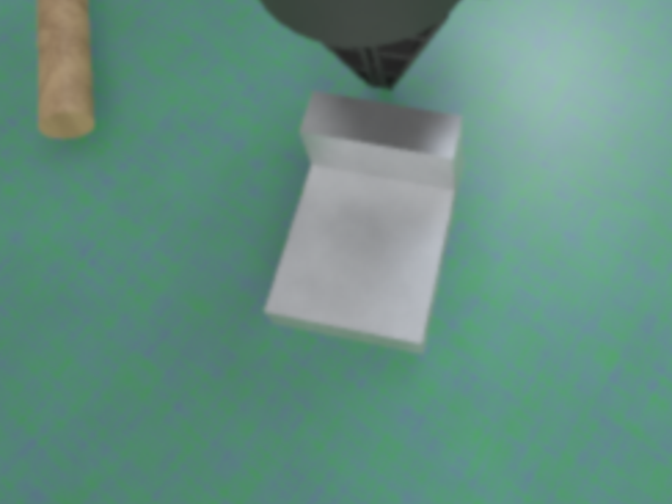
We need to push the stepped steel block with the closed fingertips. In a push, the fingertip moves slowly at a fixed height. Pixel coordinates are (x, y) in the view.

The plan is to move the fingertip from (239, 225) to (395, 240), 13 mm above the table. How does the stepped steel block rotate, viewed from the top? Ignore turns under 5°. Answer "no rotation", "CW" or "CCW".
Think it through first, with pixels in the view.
In the view, it goes mostly right.
The center of mass is at (375, 205).
The push's line passes below the center of mass.
Pushing right, below the center of mass, turns it counterclockwise.
Answer: CCW
